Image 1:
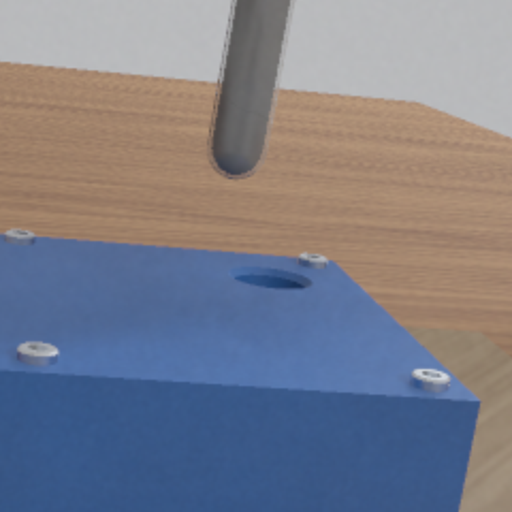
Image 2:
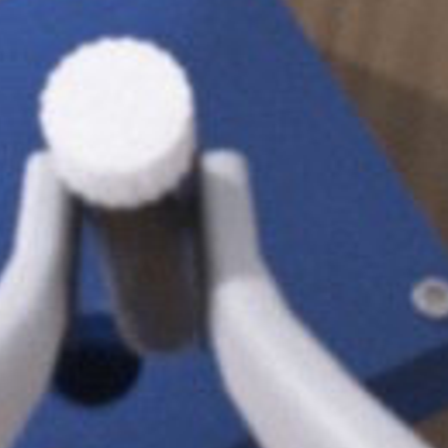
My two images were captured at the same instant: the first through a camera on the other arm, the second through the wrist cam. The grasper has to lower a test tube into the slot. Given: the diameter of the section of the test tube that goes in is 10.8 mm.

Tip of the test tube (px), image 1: (231, 178)
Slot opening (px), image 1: (270, 277)
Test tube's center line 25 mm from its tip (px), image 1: (257, 35)
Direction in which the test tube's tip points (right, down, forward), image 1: [-0.16, 0.95, 0.26]
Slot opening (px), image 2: (95, 355)
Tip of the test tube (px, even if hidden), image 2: (166, 330)
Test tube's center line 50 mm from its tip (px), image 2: (124, 143)
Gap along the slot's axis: 15.7 mm
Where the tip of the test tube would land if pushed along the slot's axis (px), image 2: (171, 380)
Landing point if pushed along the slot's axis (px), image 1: (220, 264)
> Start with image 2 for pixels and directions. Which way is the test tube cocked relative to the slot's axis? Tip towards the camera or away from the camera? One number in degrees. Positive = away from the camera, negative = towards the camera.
4
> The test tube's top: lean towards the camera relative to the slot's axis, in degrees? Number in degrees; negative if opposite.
4
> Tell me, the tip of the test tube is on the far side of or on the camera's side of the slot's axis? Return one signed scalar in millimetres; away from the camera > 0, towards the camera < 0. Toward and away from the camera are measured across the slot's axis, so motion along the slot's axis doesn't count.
-5.2
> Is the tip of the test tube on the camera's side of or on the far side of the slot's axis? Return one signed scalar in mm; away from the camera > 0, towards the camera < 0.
-5.2
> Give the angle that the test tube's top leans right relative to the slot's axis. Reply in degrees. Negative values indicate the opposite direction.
-3
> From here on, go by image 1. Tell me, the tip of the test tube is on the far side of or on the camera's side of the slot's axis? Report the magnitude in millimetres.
Far side, 5.6 mm
